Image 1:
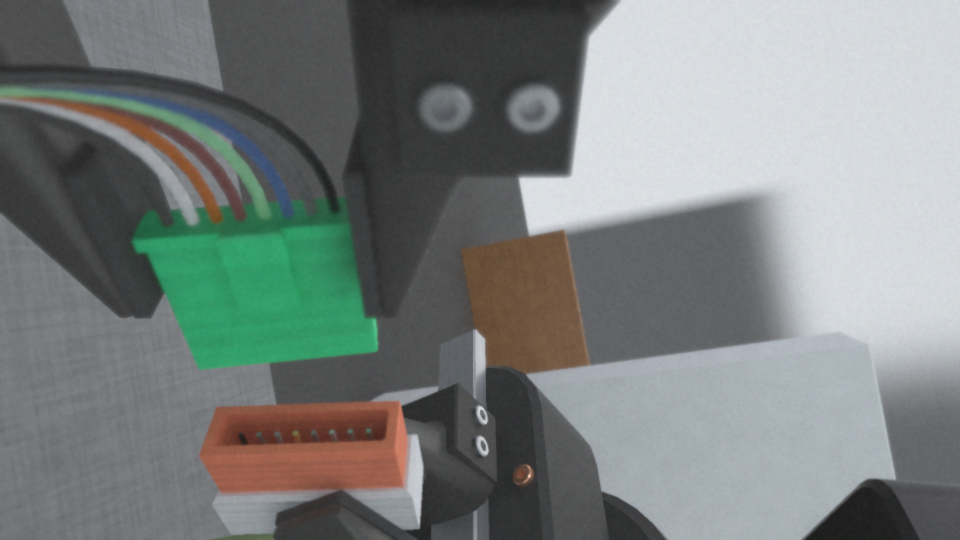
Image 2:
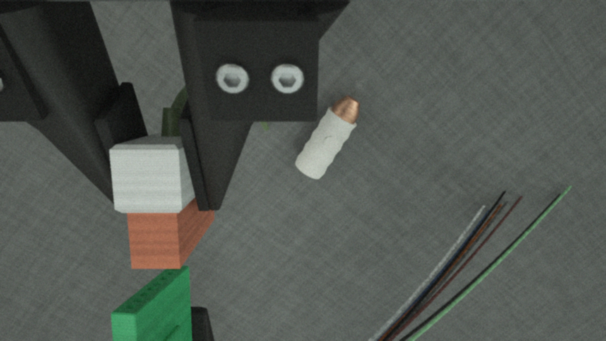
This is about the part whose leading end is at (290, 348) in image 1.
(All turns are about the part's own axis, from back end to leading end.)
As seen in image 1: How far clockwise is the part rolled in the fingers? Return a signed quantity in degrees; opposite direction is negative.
-8

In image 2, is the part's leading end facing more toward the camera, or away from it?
toward
